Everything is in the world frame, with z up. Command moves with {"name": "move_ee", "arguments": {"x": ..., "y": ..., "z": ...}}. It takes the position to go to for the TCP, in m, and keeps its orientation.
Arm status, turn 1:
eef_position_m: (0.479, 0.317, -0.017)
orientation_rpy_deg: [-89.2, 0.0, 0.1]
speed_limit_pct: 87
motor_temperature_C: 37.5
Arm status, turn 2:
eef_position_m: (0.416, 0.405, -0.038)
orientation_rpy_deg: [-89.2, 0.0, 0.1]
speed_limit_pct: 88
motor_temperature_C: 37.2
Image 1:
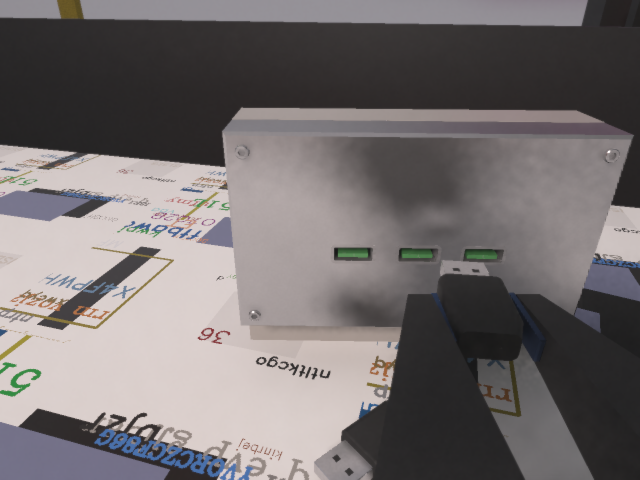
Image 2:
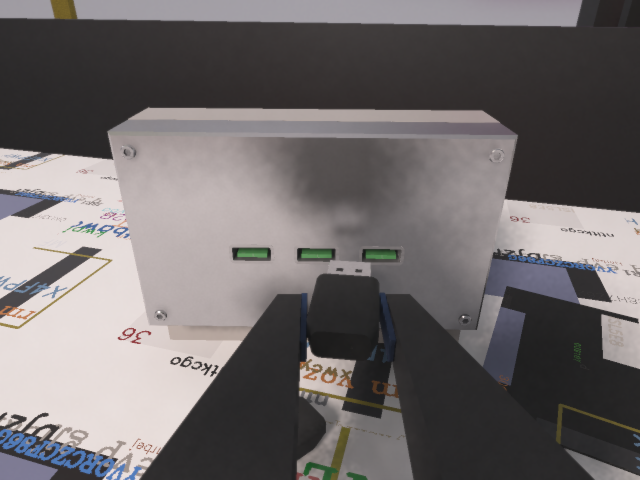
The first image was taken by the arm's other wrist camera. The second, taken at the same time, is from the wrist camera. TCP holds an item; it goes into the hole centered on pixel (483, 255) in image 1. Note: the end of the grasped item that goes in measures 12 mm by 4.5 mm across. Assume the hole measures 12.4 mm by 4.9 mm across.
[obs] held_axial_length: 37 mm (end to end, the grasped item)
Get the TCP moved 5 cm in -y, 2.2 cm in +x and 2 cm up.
{"name": "move_ee", "arguments": {"x": 0.438, "y": 0.355, "z": -0.018}}
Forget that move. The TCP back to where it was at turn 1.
{"name": "move_ee", "arguments": {"x": 0.479, "y": 0.317, "z": -0.017}}
